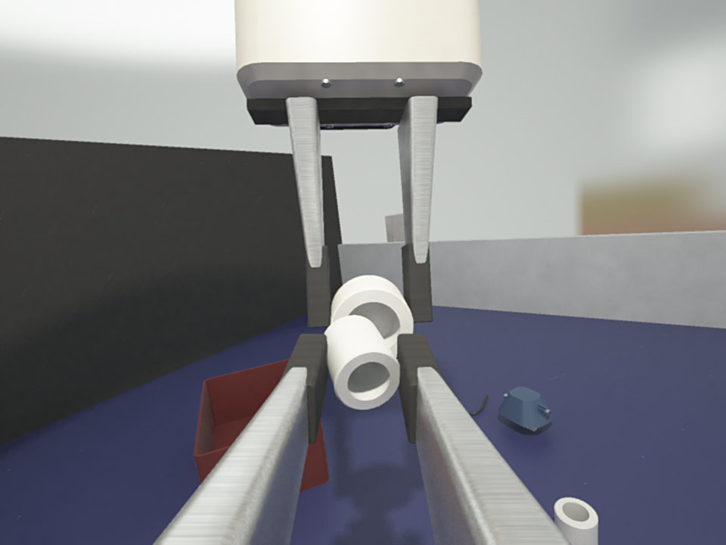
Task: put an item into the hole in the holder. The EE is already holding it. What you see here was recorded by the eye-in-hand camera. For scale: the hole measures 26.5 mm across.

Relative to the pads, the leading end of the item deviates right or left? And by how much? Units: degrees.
15° left

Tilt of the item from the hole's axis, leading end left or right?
Left

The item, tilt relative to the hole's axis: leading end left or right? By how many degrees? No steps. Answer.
10° left

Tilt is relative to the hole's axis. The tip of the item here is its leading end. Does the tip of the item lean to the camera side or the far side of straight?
It leans to the camera side, by 5°.
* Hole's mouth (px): (372, 328)
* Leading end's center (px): (350, 342)
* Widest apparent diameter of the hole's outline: 56 px
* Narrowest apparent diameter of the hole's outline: 52 px
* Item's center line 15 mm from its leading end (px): (359, 360)
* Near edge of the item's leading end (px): (346, 316)
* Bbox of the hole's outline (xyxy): [344, 302, 400, 354]
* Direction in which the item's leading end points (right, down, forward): [-0.25, -0.30, 0.92]
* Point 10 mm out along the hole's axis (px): (374, 337)
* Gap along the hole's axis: 11.8 mm
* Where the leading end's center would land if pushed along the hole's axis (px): (349, 331)
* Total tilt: 11°
